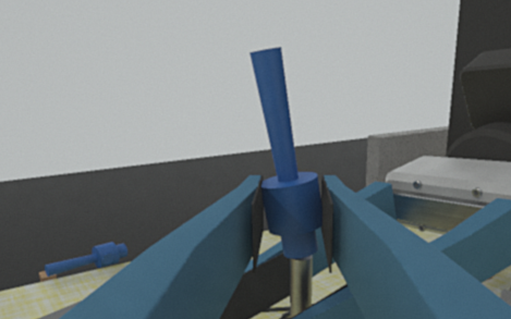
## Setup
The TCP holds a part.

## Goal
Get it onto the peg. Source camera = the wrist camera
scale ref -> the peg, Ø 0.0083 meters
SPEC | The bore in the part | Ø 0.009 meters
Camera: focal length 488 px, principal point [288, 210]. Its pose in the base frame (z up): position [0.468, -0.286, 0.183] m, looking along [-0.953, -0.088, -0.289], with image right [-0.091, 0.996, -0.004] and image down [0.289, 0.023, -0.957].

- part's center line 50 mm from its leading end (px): [277, 116]
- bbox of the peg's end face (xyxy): [290, 252, 312, 260]

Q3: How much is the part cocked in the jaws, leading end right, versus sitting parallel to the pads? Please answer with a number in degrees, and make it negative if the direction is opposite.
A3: 10

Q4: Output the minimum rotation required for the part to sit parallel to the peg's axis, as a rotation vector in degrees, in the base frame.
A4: [-10, -1, 0]
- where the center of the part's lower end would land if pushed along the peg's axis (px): [301, 256]
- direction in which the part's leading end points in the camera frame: [0.17, 0.94, 0.28]
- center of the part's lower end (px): [301, 251]
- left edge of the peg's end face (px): [290, 256]

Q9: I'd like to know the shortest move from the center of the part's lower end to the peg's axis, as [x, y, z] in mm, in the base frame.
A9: [0.0, 0.0, 0.0]
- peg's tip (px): [301, 256]
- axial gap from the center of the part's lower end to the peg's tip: 0.2 cm

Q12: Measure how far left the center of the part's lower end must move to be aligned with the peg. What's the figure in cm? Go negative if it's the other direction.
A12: 0.0

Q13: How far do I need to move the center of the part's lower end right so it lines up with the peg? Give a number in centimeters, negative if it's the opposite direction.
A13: 0.0
